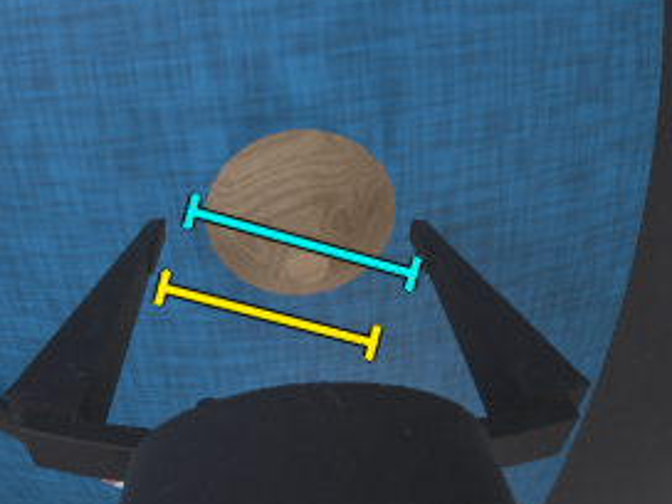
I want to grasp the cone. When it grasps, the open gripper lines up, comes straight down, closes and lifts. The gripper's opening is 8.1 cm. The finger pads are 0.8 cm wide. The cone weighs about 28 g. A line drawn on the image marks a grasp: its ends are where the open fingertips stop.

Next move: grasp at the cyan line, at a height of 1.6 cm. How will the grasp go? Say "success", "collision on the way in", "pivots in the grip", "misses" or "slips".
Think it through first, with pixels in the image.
Open fingertips: (191, 211) and (413, 274)
Way in: clear.
The fingers overlap it by 1.5 cm from their tips.
They meet a corner or a slope.
That's too steep for friction to hold.
Answer: slips
